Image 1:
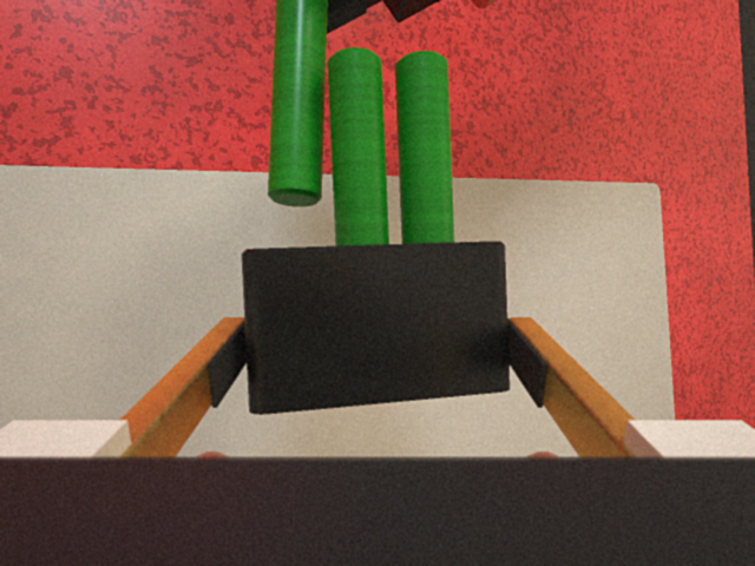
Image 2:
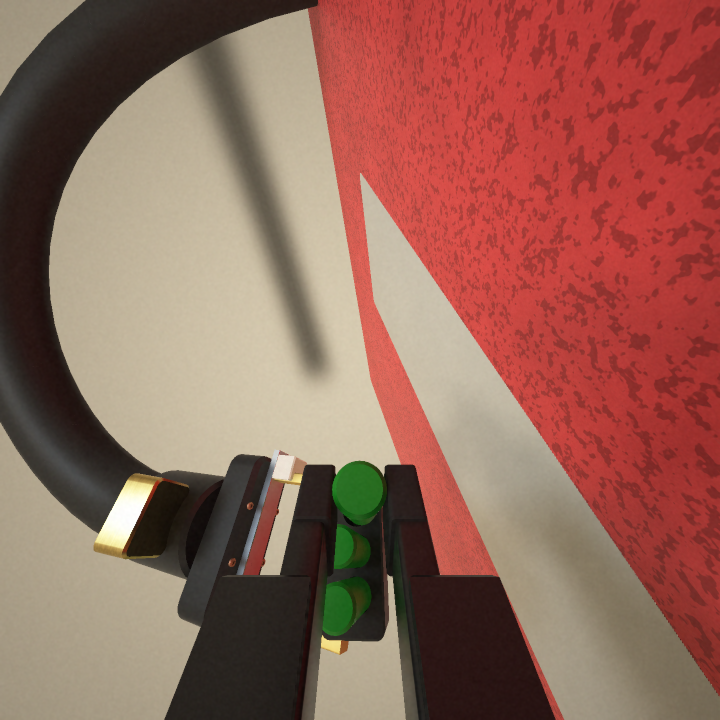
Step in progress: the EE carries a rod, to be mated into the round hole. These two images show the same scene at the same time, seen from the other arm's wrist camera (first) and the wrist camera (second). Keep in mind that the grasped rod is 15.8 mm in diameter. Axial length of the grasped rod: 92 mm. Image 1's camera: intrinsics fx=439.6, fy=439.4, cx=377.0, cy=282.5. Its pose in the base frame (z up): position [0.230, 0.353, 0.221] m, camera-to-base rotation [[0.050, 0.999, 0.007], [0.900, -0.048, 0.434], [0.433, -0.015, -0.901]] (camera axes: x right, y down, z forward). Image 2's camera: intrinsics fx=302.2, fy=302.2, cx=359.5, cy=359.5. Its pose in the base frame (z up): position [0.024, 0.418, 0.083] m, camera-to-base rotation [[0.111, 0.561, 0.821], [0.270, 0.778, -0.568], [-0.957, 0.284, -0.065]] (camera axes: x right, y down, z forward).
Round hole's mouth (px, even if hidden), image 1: (293, 250)
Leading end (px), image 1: (294, 200)
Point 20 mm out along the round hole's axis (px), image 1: (290, 180)
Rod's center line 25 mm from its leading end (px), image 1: (297, 119)
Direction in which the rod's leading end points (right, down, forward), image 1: [-0.02, 0.99, -0.11]
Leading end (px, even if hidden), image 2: (361, 509)
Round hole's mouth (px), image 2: (356, 511)
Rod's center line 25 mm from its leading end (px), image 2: (361, 505)
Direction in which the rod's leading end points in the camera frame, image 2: [0.01, 0.49, 0.87]
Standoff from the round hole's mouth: 15.0 mm
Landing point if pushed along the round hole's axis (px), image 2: (364, 512)
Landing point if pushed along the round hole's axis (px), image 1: (297, 251)

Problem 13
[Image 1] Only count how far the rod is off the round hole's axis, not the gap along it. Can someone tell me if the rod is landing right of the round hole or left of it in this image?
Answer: It's landing right of it.

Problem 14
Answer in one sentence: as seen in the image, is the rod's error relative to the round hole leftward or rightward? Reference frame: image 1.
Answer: Its error is rightward.

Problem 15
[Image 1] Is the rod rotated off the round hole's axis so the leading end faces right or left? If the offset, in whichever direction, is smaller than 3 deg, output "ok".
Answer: Left

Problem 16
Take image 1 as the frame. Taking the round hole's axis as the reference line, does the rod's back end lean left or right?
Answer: Right

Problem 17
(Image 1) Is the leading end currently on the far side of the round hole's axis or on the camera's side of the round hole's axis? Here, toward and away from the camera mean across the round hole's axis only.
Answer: Far side

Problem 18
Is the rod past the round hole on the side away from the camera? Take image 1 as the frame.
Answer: Yes

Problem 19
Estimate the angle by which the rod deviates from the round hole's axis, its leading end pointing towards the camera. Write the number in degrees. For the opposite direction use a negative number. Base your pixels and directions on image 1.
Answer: 7

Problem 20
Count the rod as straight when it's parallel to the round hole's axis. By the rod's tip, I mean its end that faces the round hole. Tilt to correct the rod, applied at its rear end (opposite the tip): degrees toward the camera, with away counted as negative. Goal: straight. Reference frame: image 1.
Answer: 7°
